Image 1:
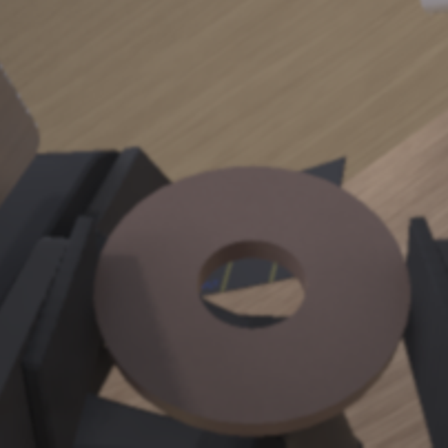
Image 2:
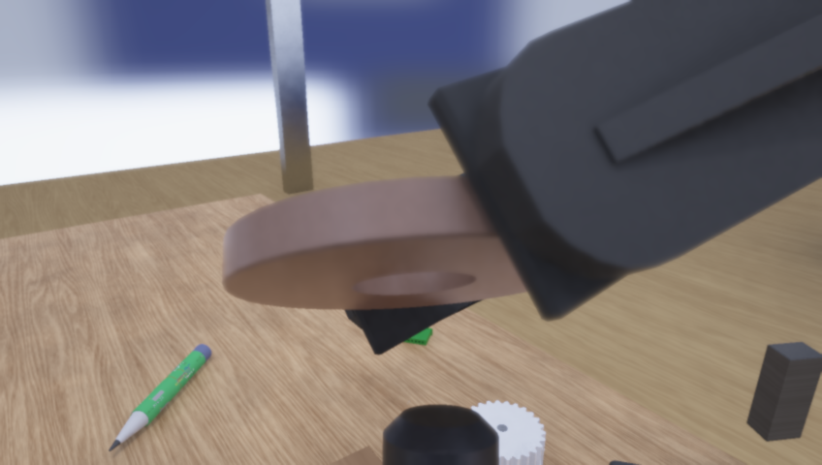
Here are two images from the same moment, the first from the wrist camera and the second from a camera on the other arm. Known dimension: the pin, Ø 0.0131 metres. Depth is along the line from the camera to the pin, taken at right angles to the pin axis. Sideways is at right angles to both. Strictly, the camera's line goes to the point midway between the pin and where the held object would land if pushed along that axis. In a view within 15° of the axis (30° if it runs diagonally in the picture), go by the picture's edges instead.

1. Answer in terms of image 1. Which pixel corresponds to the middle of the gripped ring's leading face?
(252, 300)
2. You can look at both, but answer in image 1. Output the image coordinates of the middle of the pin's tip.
(274, 364)
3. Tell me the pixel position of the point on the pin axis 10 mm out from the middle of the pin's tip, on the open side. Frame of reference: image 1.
(259, 336)
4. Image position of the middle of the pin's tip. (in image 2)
(440, 415)
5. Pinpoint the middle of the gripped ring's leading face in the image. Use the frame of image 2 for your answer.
(414, 284)
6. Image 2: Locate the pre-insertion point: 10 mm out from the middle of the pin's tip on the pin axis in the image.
(441, 326)
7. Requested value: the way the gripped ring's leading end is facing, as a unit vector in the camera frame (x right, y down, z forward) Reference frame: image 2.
[0.07, 0.96, -0.27]
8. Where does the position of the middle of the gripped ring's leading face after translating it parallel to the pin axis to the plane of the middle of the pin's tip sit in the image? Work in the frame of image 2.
(413, 418)
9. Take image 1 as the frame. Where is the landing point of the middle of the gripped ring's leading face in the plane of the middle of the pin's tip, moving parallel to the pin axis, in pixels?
(274, 344)
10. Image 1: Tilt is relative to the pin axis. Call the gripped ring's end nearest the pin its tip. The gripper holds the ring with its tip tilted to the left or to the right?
The tip is tilted to the left.
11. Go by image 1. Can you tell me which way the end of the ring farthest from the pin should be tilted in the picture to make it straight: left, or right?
Left
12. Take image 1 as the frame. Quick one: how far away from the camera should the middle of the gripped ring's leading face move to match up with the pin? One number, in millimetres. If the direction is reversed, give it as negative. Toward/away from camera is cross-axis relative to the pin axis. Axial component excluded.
-3
